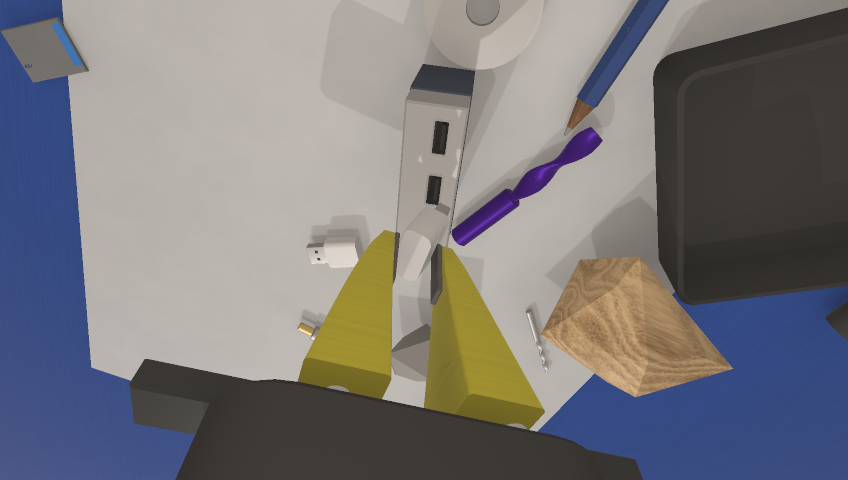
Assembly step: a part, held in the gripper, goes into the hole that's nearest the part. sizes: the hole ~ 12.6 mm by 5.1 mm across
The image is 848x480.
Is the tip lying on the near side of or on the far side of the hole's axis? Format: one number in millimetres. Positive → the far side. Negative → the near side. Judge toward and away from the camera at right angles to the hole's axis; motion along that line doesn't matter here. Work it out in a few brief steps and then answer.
Tip at (439, 218), hole at (433, 190)
Gap along the axis ≈ 16.8 mm
Pushed straight in, it lands at (443, 196)
Its miss has a component of 4.4 px to the far side
Scale that way ≈ 2.24 px/mm
Offset = 4.4 / 2.24 = 2.0 mm
So: 2.0
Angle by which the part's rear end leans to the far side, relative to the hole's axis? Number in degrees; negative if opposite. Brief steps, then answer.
Tip at (439, 218)
30 mm back along its center line: (411, 254)
If it were straight, that would be at (430, 268)
The difference has a component of 7.3 px to the near side
At about 2.59 px/mm, that's 7.3 / 2.59 = 2.8 mm
Its rear end leans asin(2.8 / 30) = 5° that way, so its tip points to the far side
So: -5
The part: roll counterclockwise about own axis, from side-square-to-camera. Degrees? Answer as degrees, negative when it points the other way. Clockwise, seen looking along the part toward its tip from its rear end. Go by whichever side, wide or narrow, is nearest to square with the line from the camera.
13
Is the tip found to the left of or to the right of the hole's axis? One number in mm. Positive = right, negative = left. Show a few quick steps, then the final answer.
Tip at (439, 218), hole at (433, 190)
Gap along the axis ≈ 16.8 mm
Pushed straight in, it lands at (443, 196)
Its miss has a component of 11.0 px right
Scale that way ≈ 2.53 px/mm
Offset = 11.0 / 2.53 = 4.3 mm
So: 4.3
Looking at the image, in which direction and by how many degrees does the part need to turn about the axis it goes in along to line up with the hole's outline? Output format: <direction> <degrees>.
counterclockwise 13
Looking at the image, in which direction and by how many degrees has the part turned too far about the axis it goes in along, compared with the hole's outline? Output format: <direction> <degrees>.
clockwise 13
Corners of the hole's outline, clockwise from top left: (429, 175), (442, 177), (438, 205), (425, 203)
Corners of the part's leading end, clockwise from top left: (440, 202), (451, 207), (439, 234), (428, 229)
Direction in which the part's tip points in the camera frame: [0.32, -0.41, 0.85]
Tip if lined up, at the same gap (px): (428, 211)
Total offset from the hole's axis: 4.8 mm
